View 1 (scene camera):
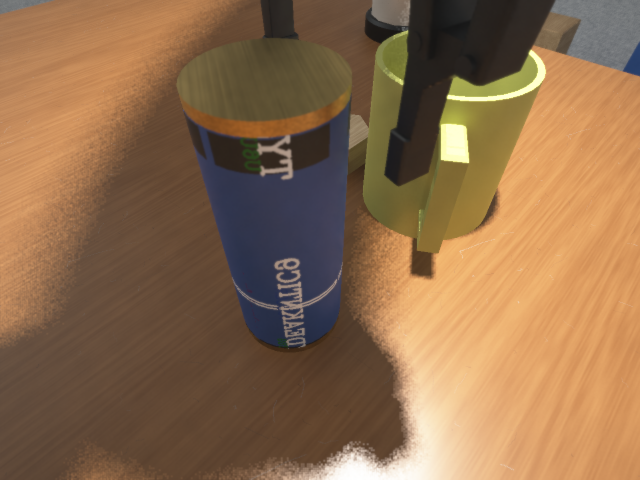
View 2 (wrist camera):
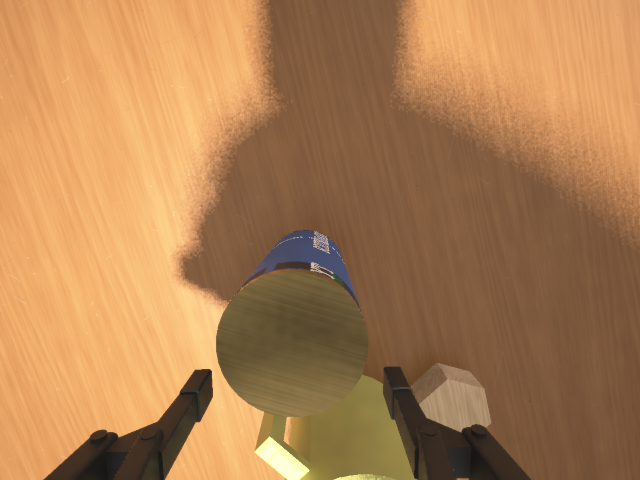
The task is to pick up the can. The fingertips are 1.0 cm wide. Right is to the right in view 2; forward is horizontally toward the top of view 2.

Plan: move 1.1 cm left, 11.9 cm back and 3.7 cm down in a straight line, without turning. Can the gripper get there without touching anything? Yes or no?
No
